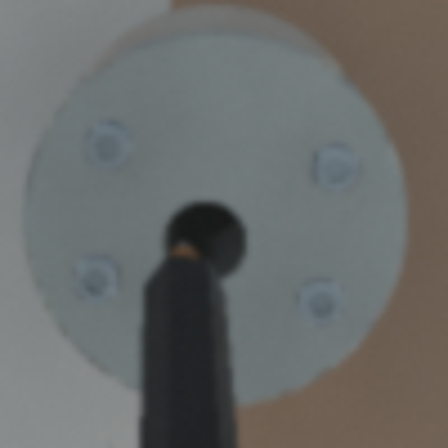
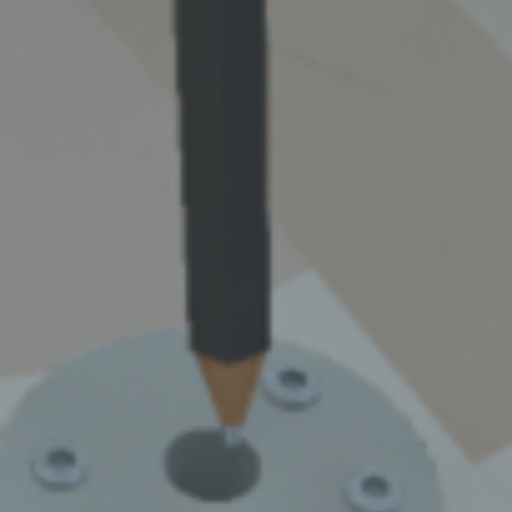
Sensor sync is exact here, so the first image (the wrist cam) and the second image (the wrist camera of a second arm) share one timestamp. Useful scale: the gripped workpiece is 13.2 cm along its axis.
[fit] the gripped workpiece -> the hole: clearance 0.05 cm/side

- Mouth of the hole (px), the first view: [205, 242]
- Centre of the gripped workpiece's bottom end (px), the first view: [183, 246]
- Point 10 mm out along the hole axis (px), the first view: [204, 257]
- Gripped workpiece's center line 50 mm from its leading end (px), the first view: [188, 420]
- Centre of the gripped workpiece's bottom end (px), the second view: [233, 443]
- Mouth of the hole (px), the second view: [212, 464]
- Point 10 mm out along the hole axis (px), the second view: [220, 400]
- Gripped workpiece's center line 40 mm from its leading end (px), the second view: [223, 124]
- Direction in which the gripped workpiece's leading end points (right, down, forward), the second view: [0.11, 0.76, 0.64]
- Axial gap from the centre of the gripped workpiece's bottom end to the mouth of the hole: 1.5 mm
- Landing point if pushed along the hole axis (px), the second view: [231, 453]
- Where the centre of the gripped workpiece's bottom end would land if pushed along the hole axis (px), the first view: [183, 244]
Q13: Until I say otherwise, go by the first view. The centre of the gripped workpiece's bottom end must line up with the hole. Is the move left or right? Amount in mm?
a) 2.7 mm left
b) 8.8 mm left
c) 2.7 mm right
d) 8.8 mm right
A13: c
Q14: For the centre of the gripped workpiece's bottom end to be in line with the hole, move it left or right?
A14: Right
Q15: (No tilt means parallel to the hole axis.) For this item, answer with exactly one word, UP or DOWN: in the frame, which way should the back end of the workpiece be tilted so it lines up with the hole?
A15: UP
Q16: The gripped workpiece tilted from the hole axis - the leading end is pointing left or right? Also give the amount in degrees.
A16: Left, 1°
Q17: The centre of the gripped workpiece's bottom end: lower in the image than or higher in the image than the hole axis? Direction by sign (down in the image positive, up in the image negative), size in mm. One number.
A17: +0.3
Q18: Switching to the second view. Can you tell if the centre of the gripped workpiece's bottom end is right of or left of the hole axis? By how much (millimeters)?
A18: Right, 1.9 mm
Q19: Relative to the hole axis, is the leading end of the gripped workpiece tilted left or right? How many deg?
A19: Right, 7°
